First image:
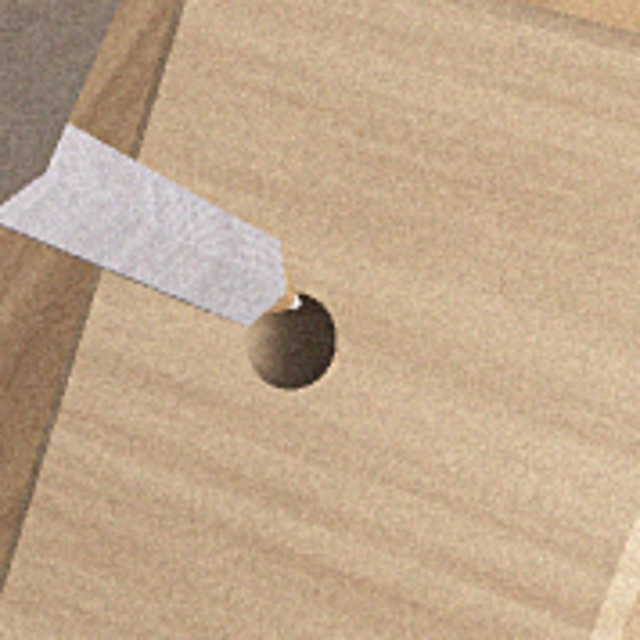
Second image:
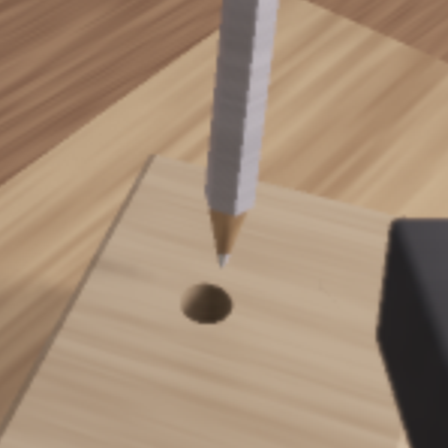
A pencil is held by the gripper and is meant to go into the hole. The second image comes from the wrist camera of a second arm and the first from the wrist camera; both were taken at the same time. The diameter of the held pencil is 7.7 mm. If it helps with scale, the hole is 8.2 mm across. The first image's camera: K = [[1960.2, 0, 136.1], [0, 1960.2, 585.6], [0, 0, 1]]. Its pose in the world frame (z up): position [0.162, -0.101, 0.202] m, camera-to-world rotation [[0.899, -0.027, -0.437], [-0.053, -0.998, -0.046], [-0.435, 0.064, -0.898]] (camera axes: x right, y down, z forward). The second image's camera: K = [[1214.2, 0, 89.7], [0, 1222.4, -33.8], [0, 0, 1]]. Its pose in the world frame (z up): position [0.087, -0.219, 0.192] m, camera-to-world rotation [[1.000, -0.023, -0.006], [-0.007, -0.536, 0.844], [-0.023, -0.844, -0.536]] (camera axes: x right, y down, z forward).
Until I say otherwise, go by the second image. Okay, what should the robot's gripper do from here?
Swing the pencil's rear end 3 deg left and 5 deg toward the camera, pivoting on its leading end. Shift the pencil 2.2 mm left and 3.0 mm toward the camera. Then push it straight in.
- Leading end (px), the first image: [295, 302]
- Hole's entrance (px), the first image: [291, 341]
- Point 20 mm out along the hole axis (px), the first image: [194, 328]
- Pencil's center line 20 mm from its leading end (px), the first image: [208, 260]
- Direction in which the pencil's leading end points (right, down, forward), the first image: [0.39, 0.02, 0.92]
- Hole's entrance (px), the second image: [206, 303]
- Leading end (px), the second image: [221, 266]
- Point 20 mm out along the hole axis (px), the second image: [210, 207]
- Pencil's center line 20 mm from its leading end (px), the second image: [233, 161]
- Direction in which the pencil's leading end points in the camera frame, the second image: [-0.03, 0.88, 0.47]
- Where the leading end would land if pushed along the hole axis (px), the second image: [220, 290]
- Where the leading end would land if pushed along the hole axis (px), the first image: [317, 306]
